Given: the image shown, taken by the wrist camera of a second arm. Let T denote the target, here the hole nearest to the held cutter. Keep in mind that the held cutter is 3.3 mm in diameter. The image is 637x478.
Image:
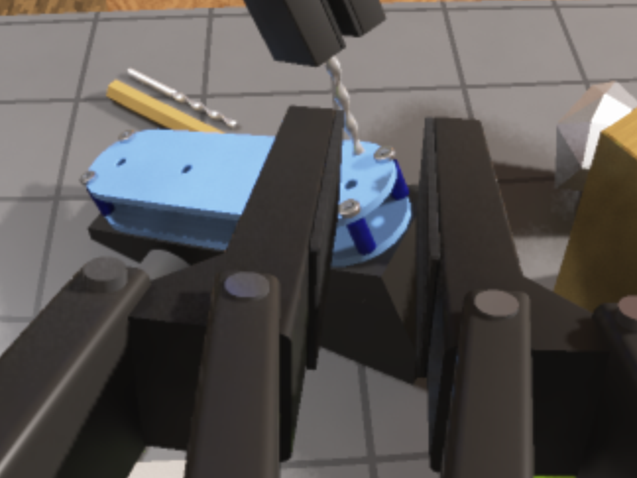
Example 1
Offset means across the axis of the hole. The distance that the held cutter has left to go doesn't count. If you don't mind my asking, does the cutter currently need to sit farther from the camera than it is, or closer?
farther
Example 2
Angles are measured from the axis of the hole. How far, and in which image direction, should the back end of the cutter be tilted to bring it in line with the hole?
5° to the left
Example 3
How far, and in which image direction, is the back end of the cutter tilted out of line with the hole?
5° to the right
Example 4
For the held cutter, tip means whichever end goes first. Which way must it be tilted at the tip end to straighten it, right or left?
right
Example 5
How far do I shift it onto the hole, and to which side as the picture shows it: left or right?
4.9 mm to the left
